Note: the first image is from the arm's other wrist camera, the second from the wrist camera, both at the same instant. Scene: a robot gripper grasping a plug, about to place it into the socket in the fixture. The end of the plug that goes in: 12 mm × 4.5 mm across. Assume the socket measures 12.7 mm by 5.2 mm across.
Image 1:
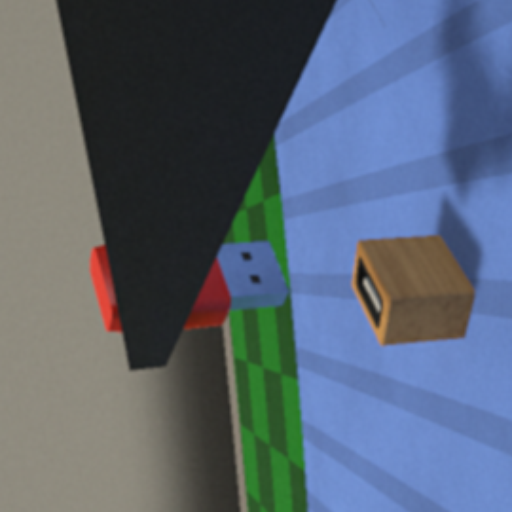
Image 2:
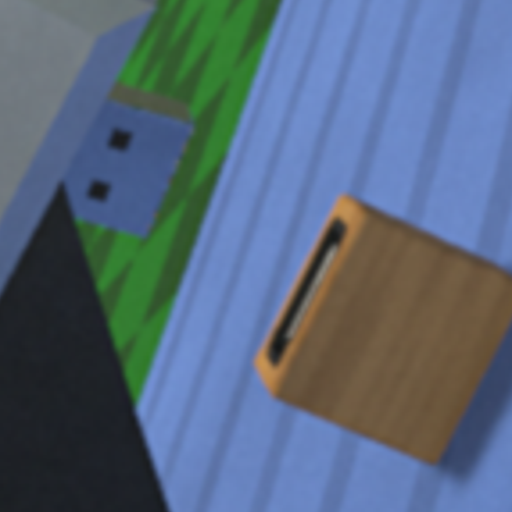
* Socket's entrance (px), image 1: (368, 292)
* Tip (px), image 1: (276, 272)
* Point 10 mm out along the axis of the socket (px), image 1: (317, 296)
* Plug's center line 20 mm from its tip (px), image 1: (173, 281)
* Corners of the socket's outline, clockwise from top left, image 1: (360, 261), (381, 302), (377, 324), (357, 282)
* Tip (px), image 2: (167, 171)
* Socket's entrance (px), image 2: (306, 291)
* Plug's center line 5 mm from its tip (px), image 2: (114, 155)
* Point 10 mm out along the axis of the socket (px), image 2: (208, 246)
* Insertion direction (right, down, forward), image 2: [0.88, 0.45, 0.15]
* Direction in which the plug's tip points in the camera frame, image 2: [0.91, 0.31, 0.27]
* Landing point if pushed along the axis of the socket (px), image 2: (335, 250)
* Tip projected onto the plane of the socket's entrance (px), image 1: (362, 265)
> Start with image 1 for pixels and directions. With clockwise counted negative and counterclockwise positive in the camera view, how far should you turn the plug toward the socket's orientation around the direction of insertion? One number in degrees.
+17°
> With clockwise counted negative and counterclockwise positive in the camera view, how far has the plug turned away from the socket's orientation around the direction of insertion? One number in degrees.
-17°
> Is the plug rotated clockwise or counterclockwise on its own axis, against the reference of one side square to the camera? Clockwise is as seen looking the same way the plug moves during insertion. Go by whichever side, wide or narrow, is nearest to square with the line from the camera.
Counterclockwise
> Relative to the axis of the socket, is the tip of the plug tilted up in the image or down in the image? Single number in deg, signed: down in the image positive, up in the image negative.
0
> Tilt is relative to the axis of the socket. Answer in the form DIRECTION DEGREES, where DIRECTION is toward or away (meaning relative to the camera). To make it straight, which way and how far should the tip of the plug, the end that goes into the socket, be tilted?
toward 11
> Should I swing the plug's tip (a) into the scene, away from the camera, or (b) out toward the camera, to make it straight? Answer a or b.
b
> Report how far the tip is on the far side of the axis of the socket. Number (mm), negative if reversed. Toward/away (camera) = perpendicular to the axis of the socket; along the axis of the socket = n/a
2
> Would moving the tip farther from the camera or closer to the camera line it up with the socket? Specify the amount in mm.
2 mm closer
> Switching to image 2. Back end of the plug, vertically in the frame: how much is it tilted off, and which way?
9°, down
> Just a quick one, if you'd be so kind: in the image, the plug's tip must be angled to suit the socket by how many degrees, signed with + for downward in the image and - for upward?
+9°
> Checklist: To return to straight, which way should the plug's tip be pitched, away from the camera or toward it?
The tip should be pitched 6° toward the camera.
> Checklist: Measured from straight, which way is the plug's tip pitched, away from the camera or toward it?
The tip is pitched 6° away from the camera.
